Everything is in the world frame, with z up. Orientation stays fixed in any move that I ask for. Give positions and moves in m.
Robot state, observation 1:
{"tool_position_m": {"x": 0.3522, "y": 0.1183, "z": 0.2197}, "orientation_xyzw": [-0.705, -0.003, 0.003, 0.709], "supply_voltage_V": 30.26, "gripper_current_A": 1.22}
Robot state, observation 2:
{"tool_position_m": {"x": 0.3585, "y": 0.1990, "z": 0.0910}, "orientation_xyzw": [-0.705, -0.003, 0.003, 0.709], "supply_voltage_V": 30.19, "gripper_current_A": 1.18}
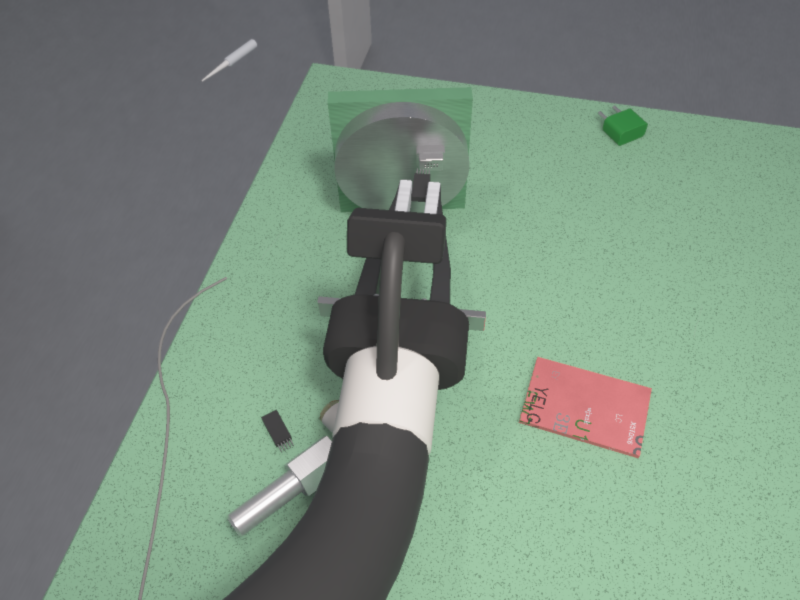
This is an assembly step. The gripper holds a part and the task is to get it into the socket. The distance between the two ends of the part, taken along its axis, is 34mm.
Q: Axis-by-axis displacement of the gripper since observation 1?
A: {"x": 0.0063, "y": 0.0807, "z": -0.1287}
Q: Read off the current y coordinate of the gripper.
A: 0.1990
